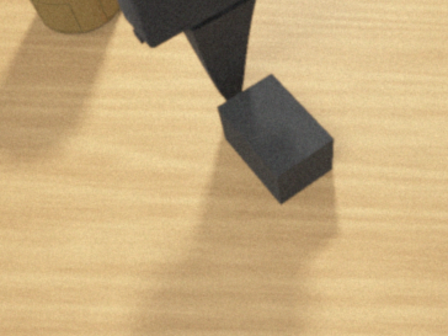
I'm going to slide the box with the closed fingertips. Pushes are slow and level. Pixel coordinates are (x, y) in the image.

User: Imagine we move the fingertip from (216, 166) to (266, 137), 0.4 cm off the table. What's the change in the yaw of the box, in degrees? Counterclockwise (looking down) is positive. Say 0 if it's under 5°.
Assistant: -38
